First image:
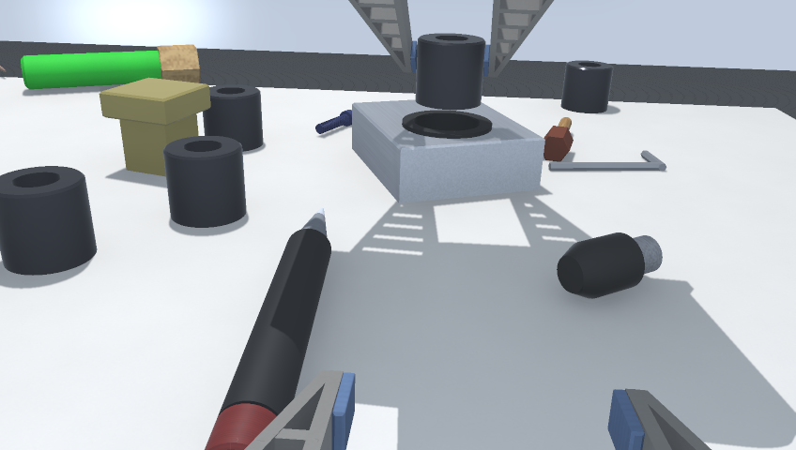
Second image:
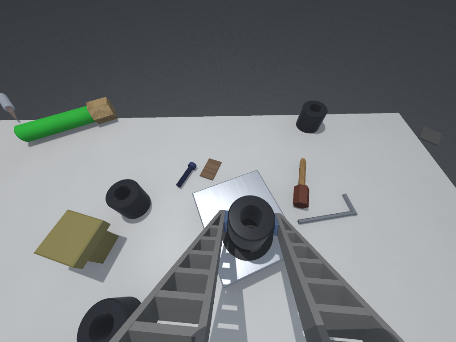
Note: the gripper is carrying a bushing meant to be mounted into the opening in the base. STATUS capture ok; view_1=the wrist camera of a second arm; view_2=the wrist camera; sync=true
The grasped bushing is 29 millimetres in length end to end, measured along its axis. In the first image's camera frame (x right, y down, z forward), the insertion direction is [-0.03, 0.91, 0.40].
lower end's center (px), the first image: [448, 101]
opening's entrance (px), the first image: [447, 121]
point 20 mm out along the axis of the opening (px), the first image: [449, 79]
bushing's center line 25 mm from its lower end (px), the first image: [451, 47]
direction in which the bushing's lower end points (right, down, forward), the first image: [-0.03, 0.91, 0.40]
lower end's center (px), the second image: [248, 228]
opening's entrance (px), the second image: [247, 231]
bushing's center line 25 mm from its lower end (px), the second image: [250, 218]
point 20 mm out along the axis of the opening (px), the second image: [249, 224]
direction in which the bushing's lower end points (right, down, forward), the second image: [0.02, 0.54, 0.84]
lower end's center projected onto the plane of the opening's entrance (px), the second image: [247, 231]
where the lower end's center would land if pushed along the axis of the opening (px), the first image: [447, 121]
